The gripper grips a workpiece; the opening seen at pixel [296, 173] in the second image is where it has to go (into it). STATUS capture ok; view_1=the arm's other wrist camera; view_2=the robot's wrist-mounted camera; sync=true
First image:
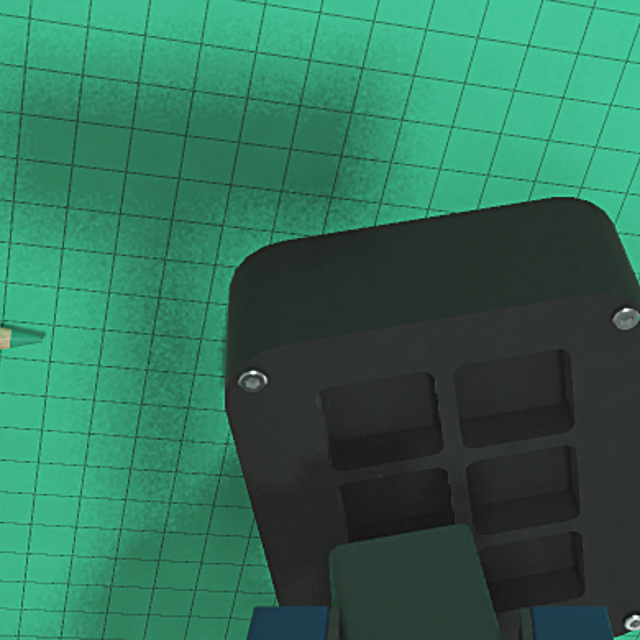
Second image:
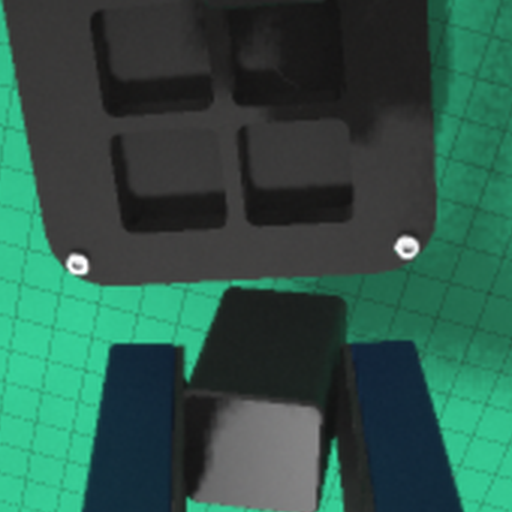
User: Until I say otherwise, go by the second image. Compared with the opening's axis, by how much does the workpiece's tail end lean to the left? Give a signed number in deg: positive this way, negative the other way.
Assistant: 5
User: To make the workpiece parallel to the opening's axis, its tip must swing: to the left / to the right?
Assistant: Left
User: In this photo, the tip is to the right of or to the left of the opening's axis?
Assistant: Right
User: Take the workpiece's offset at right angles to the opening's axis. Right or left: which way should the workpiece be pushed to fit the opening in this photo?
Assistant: It should be pushed to the left.
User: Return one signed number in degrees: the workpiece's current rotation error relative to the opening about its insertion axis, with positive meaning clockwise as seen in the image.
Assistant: 6
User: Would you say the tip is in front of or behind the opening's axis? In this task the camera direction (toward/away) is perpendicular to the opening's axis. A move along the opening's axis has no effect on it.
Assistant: Behind
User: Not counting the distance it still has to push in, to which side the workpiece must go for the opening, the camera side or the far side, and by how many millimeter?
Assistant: To the camera side, 11.5 mm.
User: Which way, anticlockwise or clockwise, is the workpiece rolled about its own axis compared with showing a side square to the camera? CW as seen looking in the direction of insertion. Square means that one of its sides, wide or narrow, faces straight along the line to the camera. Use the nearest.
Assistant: Anticlockwise
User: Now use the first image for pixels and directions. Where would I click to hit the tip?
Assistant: (400, 579)
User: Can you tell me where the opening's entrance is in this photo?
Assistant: (381, 422)
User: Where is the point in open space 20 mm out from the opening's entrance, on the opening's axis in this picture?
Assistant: (392, 524)
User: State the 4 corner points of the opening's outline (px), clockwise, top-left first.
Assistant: (313, 390), (433, 369), (445, 453), (331, 473)
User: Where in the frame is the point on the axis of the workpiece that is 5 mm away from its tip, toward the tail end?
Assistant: (408, 613)
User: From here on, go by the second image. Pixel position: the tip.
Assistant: (284, 343)
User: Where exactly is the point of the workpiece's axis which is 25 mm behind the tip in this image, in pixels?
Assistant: (256, 440)
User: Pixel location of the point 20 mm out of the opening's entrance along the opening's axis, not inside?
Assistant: (289, 222)
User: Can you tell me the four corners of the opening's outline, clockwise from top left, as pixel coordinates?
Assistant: (234, 125), (348, 118), (355, 221), (246, 227)
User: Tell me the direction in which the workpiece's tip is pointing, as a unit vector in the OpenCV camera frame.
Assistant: [0.20, -0.50, 0.84]
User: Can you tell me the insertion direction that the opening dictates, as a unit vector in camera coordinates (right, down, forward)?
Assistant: [0.11, -0.50, 0.86]
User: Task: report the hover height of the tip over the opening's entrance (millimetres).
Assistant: 37.9 mm
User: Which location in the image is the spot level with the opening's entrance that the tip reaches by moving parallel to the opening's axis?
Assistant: (297, 234)
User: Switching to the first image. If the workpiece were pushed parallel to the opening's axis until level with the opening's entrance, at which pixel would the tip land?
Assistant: (377, 370)
